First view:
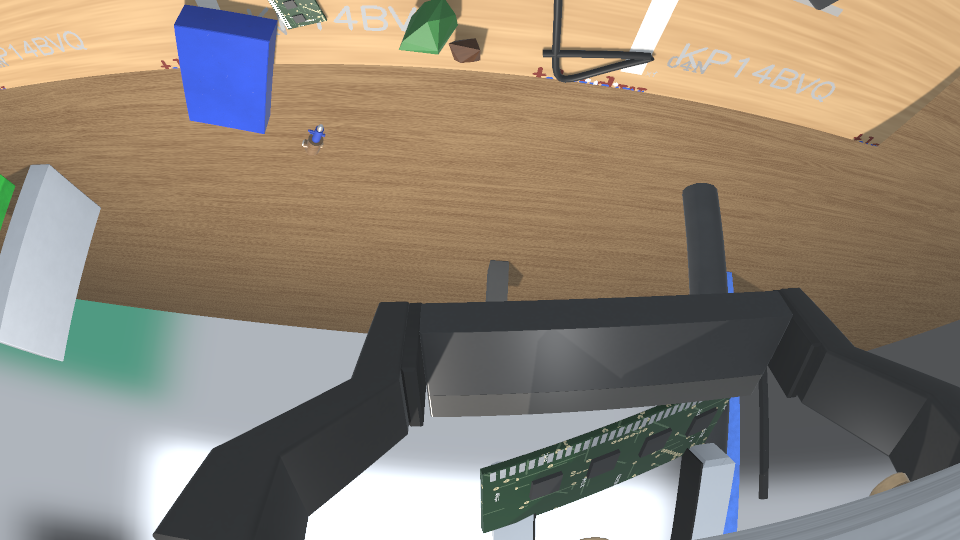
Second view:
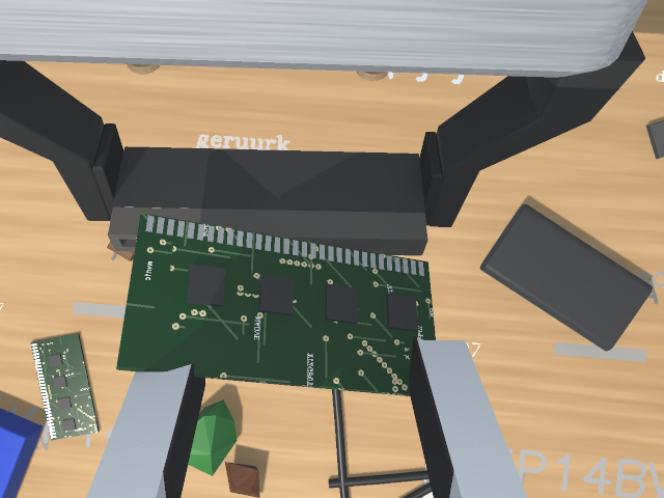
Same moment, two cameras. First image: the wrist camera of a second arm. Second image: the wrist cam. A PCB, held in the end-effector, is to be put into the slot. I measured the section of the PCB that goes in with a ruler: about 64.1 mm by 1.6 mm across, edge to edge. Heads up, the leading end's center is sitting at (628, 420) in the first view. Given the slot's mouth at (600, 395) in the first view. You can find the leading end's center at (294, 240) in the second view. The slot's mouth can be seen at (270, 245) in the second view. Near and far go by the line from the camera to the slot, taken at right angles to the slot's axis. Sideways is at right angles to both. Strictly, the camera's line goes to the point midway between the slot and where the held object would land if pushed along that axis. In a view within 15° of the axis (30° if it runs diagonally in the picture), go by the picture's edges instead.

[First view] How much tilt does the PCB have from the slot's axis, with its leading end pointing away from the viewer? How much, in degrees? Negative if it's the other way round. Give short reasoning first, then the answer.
Leading end at (628, 420)
30 mm back along its center line: (602, 485)
If it were straight, that would be at (603, 487)
The difference has a component of 2.1 px away from the viewer
At about 3.43 px/mm, that's 2.1 / 3.43 = 0.6 mm
Its tail end leans asin(0.6 / 30) = 1° that way, so its leading end points toward the viewer
Final answer: -1
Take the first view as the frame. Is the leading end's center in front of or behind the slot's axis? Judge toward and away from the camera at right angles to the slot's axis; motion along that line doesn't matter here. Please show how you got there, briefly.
The first view: leading end at (628, 420), slot at (600, 395)
The second view: leading end at (294, 240), slot at (270, 245)
Let g be the gap along the axis, d the offset away from the first view's camera, and s the offset to the right in the first view
s ≈ 7.2 mm
In the first view it looks 3.5 mm out along the axis: 0.63 g - 0.78 d + 0.04 s = 3.5
In the second view it looks -1.3 mm out along the axis: 0.87 g + 0.43 d - 0.24 s = -1.3
Solving: g = 1.8 mm, d = -2.7 mm
Final answer: In front
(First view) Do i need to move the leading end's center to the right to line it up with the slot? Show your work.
Leading end at (628, 420), slot at (600, 395)
Gap along the axis ≈ 1.8 mm
Pushed straight in, it lands at (630, 415)
Its miss has a component of 34.7 px to the right
Scale that way ≈ 4.8 px/mm
Offset = 34.7 / 4.8 = 7.2 mm
Final answer: No
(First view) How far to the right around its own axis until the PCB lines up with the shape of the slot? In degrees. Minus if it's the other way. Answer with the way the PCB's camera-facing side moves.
-18
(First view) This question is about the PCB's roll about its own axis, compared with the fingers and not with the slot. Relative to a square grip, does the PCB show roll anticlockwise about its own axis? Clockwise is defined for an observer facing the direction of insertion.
No
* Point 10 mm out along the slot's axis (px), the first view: (593, 423)
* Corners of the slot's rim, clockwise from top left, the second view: (118, 239), (417, 244), (415, 251), (122, 246)
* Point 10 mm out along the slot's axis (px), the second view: (268, 285)
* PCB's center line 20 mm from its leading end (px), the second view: (292, 328)
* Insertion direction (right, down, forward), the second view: [-0.01, -0.87, 0.49]
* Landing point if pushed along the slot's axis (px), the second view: (294, 233)
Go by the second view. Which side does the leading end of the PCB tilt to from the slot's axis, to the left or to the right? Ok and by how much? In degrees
0°
